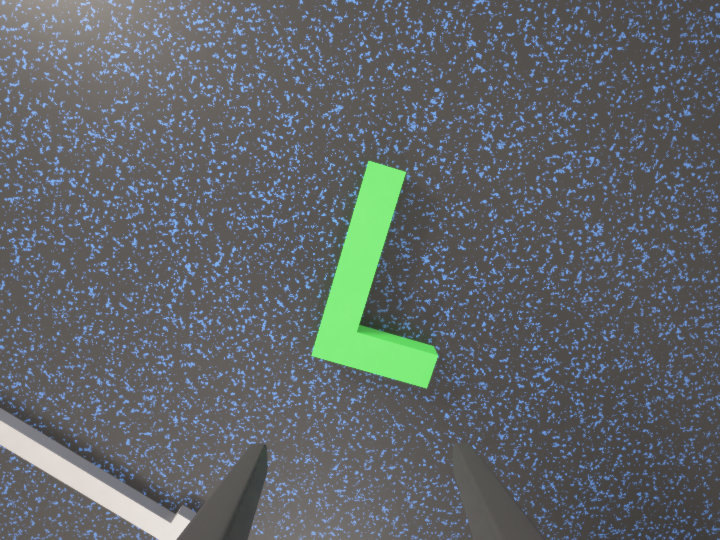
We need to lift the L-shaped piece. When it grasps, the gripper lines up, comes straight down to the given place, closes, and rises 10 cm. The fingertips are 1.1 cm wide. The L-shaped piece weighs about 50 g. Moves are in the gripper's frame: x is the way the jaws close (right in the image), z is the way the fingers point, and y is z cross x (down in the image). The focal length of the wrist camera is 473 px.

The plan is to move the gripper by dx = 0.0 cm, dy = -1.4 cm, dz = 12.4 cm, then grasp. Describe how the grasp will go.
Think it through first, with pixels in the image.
Open fingertips: [306, 316] and [412, 316]
Their height above the table: 0.7 cm
Way in: clear.
The fingers overlap it by 0.9 cm from their tips.
Width at the pads: 2.2 cm
Once gripped, the pads press on it about 10° from head-on.
Weight: about 50 g
Center of mass: [367, 292], 2.2 cm horizontally from the middle of where it's gripped
The pads can hold that.
Answer: It's held firmly, and lifts cleanly.
